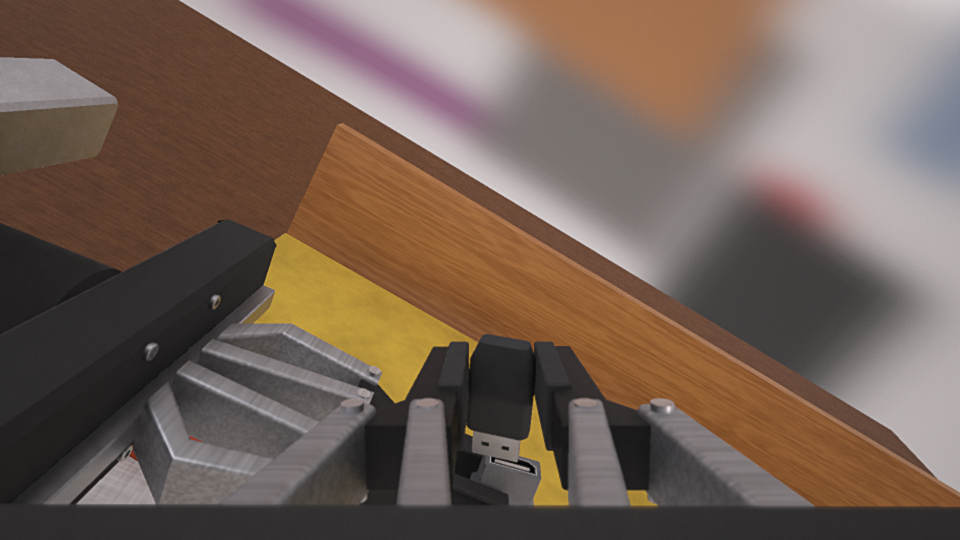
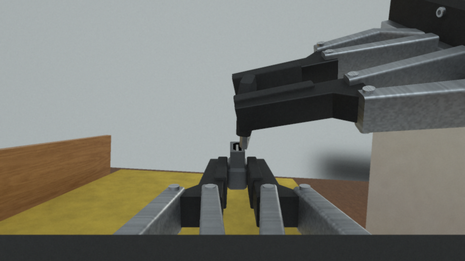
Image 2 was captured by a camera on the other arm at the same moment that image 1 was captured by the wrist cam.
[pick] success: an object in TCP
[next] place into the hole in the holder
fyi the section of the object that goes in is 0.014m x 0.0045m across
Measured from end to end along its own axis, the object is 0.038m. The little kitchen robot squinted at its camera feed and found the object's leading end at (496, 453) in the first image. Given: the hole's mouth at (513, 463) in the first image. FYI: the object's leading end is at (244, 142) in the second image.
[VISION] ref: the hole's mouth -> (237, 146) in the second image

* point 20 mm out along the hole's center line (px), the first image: (533, 411)
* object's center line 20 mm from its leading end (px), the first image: (500, 396)
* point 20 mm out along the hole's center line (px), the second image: (237, 114)
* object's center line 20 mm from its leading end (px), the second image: (246, 110)
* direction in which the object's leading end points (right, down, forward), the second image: [-0.02, 0.87, 0.50]
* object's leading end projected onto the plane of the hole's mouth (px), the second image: (244, 150)
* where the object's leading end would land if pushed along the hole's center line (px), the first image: (491, 465)
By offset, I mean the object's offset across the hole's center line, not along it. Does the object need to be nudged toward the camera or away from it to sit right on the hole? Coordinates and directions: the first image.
Away from it
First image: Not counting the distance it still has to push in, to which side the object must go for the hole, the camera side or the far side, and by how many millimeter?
To the far side, 6 mm.
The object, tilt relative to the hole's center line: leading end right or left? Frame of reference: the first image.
right
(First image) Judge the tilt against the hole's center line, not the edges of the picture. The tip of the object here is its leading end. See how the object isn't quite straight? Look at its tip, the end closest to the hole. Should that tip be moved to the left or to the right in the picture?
Left
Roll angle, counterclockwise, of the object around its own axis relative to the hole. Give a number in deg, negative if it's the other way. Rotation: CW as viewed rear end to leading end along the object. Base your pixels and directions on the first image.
-12
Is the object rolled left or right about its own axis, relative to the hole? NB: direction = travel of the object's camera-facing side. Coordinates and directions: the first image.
left
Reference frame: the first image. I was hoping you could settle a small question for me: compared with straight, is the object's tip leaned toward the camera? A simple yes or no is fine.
No
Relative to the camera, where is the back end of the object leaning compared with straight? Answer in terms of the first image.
Toward the camera
